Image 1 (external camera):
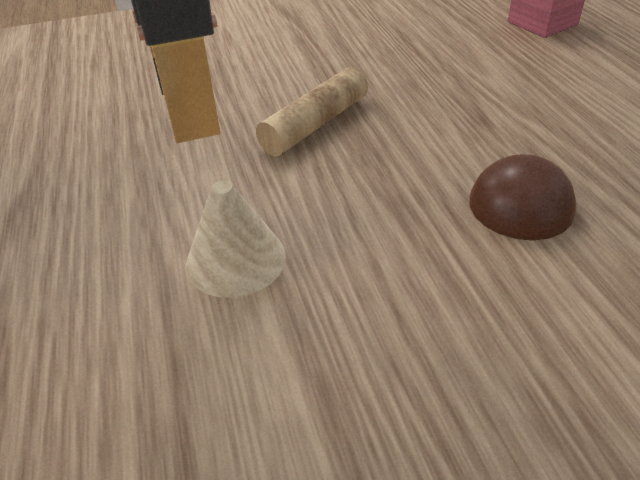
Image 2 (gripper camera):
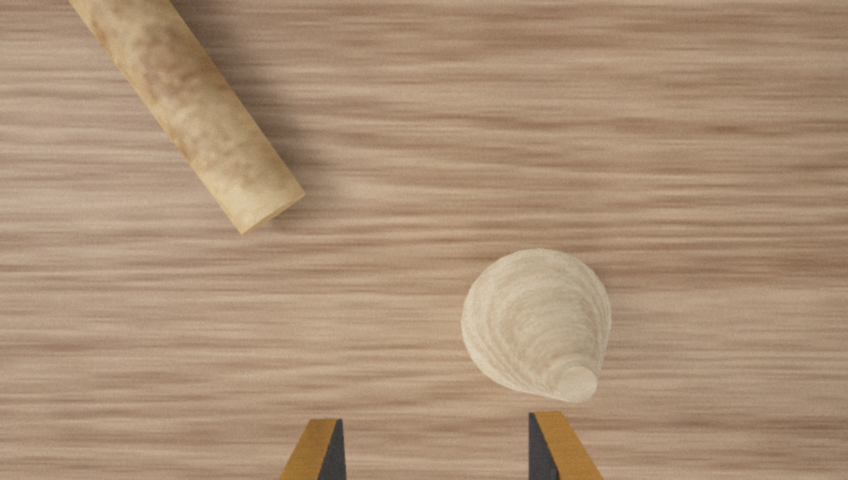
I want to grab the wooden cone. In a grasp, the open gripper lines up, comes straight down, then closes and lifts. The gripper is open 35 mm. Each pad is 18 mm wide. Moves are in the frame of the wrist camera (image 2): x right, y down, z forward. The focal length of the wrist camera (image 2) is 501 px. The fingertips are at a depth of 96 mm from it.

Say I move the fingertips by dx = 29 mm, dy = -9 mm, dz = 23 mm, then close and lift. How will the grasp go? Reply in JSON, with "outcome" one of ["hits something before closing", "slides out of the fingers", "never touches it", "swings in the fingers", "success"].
{"outcome": "success"}

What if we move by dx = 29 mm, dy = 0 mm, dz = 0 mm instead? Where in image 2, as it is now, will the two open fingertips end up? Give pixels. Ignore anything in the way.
(497, 462) and (680, 456)

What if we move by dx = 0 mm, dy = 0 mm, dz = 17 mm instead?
(357, 428) and (512, 423)

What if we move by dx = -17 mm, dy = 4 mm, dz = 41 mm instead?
(305, 409) and (433, 405)
